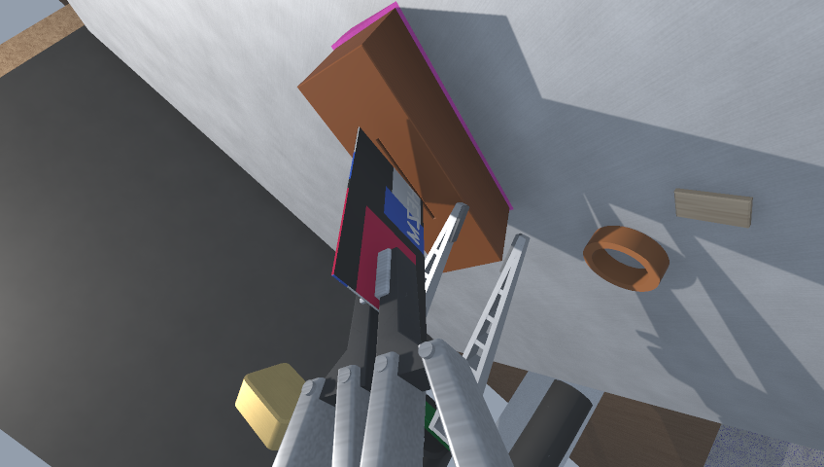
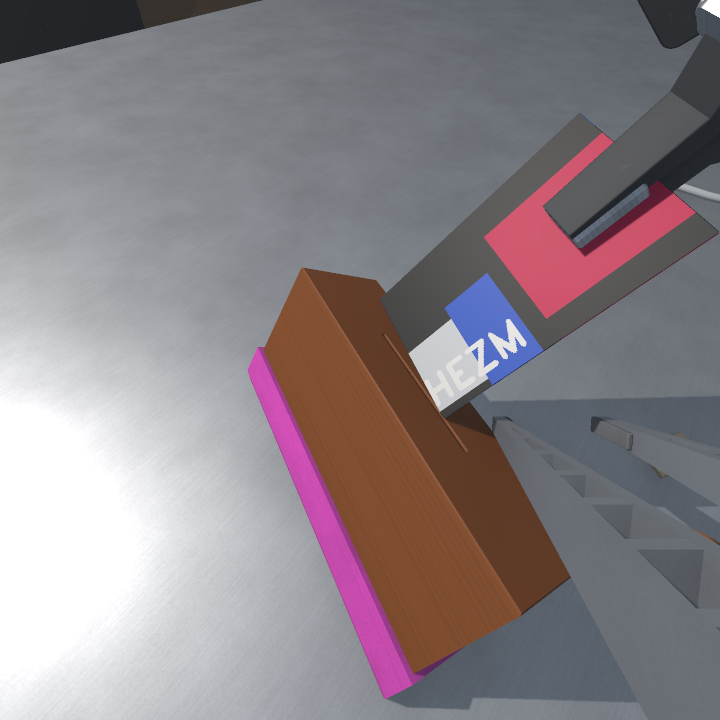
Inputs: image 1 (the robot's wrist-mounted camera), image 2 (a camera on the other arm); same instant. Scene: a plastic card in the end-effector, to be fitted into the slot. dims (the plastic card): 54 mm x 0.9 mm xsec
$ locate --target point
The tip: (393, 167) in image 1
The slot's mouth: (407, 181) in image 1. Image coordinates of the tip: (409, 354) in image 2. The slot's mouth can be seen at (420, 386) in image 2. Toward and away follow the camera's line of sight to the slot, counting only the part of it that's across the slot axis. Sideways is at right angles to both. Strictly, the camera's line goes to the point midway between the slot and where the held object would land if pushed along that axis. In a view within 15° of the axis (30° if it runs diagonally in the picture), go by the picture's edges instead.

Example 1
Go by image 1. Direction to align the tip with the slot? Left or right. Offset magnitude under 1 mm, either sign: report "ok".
right
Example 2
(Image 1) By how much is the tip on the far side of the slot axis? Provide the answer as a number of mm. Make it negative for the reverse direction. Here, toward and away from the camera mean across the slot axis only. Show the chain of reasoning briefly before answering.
Image 1: tip at (393, 167), slot at (407, 181)
Image 2: tip at (409, 354), slot at (420, 386)
Let g be the gap along the axis, d the offset away from image 1's camera, and s the offset to the right in image 1
s ≈ -9.8 mm
In image 1 it looks -3.5 mm out along the axis: 0.66 g + 0.75 d + 0.03 s = -3.5
In image 2 it looks 6.6 mm out along the axis: 0.86 g - 0.51 d + 0.06 s = 6.6
Solving: g = 3.8 mm, d = -7.6 mm
Answer: -7.6
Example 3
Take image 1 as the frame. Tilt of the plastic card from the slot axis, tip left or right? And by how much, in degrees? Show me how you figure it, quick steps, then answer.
Tip at (393, 167)
50 mm back along its center line: (388, 240)
If it were straight, that would be at (357, 238)
The difference has a component of 29.1 px right
At about 2.45 px/mm, that's 29.1 / 2.45 = 11.9 mm
Its rear end leans asin(11.9 / 50) = 14° that way, so its tip points left
Answer: 14 deg left
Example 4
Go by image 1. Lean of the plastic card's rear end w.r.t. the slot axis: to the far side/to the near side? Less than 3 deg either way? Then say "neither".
near side
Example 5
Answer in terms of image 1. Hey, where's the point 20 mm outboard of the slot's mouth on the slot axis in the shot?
(396, 206)
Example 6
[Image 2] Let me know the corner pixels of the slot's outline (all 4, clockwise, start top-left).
(383, 336), (386, 336), (464, 447), (462, 447)
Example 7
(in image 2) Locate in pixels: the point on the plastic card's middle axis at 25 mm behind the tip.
(463, 310)
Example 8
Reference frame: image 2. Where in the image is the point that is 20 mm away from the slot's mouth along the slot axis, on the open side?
(453, 345)
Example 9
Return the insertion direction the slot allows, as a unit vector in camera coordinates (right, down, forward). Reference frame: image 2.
[-0.46, 0.70, 0.55]
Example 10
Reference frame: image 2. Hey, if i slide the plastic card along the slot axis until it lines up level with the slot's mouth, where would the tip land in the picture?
(403, 361)
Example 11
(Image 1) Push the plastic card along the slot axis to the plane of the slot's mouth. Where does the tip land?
(395, 162)
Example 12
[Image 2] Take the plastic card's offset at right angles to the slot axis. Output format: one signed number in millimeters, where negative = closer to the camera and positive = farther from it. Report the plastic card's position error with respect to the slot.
6.9
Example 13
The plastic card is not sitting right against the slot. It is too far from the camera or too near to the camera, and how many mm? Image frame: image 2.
Too far from the camera, by 6.9 mm.
